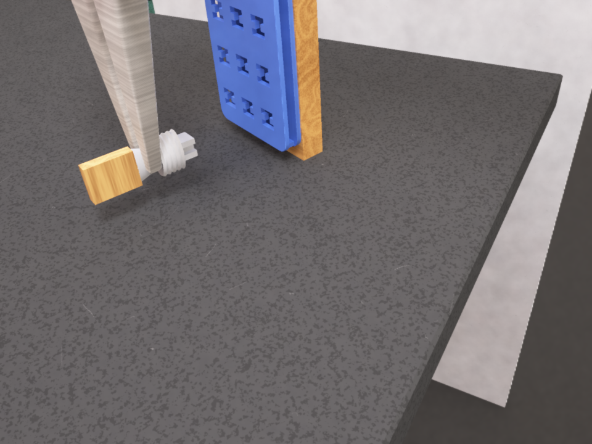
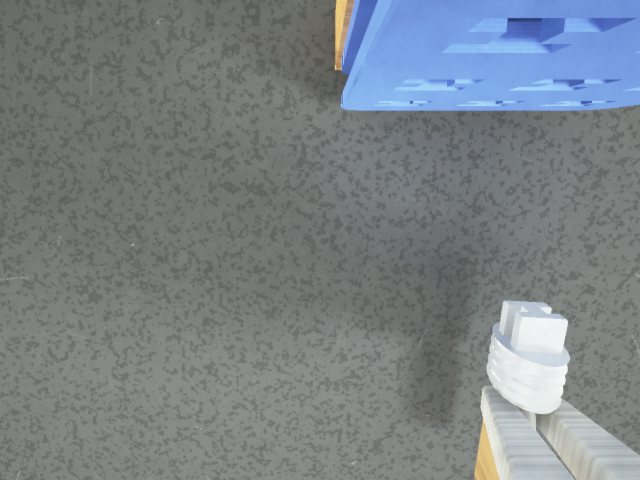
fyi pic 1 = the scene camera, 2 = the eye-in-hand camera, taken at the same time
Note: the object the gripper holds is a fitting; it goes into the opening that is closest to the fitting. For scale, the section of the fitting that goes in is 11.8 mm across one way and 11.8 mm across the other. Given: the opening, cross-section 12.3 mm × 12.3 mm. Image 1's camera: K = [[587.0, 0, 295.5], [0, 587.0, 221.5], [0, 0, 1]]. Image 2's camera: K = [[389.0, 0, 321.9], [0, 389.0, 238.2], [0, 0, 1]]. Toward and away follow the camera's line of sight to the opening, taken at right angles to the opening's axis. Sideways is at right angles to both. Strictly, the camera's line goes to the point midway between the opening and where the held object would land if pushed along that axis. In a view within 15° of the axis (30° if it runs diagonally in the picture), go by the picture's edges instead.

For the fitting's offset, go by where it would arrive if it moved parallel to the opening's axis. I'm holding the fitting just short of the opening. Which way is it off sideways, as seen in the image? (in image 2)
Left.
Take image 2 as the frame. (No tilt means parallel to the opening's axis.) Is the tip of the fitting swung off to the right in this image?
Yes.
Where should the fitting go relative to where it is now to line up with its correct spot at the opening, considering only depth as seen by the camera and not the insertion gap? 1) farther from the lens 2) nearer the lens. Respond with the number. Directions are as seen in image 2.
1
